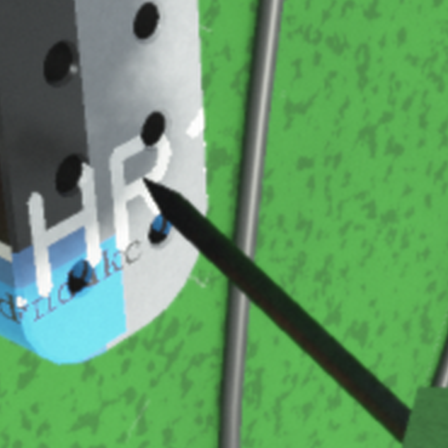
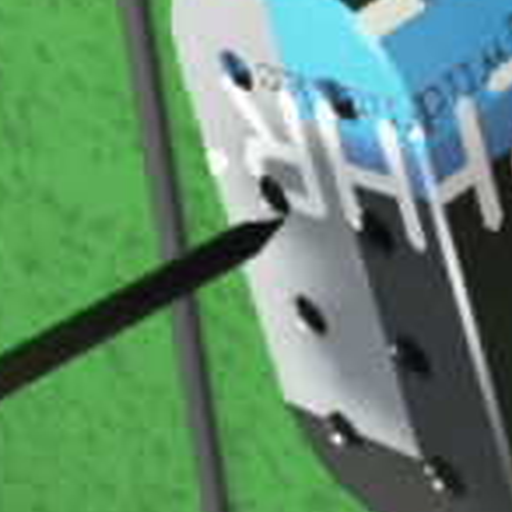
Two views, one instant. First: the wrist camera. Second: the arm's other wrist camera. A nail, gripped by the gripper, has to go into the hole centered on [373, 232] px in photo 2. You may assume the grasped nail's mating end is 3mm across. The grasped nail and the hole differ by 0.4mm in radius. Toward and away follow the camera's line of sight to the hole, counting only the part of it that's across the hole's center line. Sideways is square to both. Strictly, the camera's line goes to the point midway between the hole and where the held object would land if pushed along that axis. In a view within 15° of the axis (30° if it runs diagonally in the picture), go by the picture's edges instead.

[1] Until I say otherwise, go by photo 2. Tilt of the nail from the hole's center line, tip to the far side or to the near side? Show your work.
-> If it were straight, the nail would be seen about 60° from end-on
It's seen about 45° from end-on
Its tail end leans 60 - 45 = 15° to the near side, so its tip points to the far side
Answer: far side
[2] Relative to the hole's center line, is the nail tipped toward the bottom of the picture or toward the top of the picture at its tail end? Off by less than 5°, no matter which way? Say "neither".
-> neither
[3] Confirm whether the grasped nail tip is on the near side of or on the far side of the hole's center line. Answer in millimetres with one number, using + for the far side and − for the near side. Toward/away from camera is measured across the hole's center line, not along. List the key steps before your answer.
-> Photo 2: tip at [282, 220], hole at [373, 232]
Photo 1: tip at [143, 178], hole at [72, 175]
Let g be the gap along the axis, d the offset away from photo 2's camera, and s the offset downward in photo 2
s ≈ -5.0 mm
In photo 2 it looks 5.3 mm out along the axis: 0.86 g + 0.52 d + 0.01 s = 5.3
In photo 1 it looks -2.7 mm across the axis (down is positive): -0.97 d - 0.24 s = -2.7
Solving: g = 3.8 mm, d = 4.0 mm
Answer: 4.0
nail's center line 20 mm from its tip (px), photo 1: [266, 294]
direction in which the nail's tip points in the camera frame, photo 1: [-0.68, -0.62, 0.39]
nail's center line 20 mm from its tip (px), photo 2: [121, 309]
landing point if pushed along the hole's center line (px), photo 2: [315, 197]
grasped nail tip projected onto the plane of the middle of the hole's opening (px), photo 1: [116, 166]
